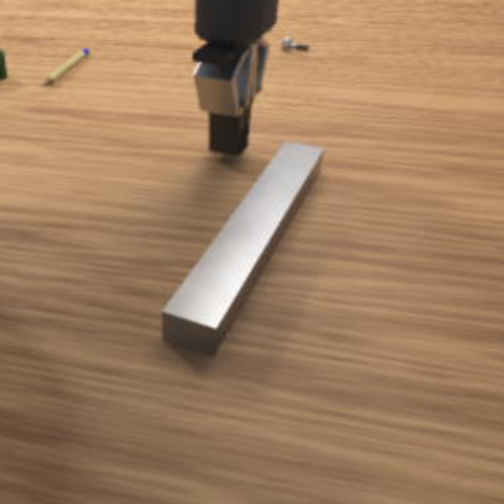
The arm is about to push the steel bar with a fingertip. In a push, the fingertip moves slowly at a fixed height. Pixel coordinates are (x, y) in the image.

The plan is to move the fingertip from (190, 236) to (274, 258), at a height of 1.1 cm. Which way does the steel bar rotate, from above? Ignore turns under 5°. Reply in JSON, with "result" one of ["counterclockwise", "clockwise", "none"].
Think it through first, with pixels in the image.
In the image, it goes mostly right.
The center of mass is at (256, 227).
The push's line passes below the center of mass.
Pushing right, below the center of mass, turns it counterclockwise.
Answer: {"result": "counterclockwise"}
